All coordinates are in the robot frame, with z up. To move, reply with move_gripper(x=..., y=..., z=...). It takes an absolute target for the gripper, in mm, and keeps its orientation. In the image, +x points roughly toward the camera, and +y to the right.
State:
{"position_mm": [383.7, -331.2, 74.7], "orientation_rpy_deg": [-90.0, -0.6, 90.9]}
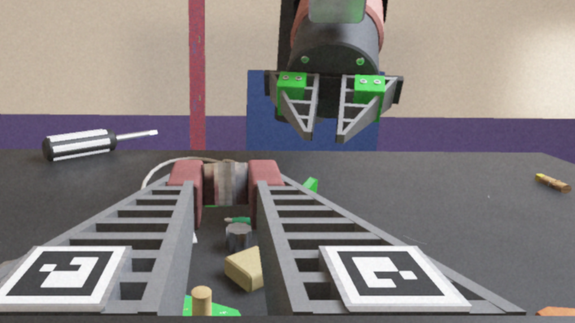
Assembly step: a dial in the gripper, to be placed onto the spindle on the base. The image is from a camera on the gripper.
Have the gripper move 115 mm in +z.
move_gripper(x=383.7, y=-331.2, z=189.7)
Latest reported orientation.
[-90.0, -0.6, 90.9]
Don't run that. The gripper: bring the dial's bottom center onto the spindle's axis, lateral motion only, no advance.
move_gripper(x=383.5, y=-339.2, z=74.7)
